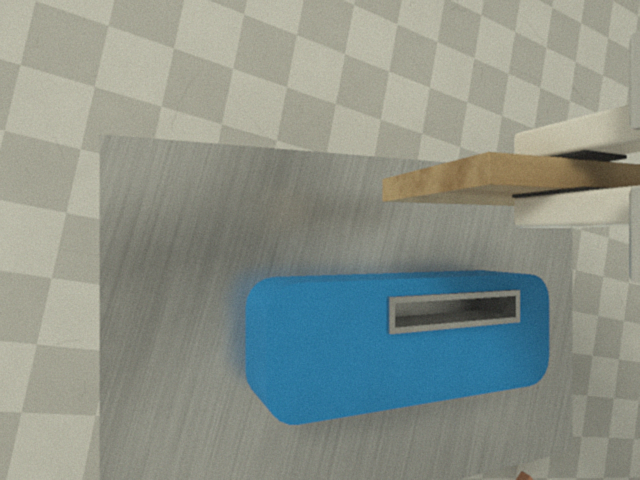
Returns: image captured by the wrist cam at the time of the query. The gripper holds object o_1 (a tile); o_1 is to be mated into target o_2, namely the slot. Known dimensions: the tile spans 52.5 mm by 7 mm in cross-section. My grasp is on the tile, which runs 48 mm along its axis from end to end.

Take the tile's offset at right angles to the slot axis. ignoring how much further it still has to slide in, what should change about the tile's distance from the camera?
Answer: make it farther
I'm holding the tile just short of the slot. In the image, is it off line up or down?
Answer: up
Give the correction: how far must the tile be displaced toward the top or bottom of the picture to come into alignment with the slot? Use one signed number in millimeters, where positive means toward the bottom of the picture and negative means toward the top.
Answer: +40 mm
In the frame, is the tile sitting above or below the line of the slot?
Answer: Above
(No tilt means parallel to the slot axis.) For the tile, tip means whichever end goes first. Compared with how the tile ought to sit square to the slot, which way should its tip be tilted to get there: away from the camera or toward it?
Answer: Toward it
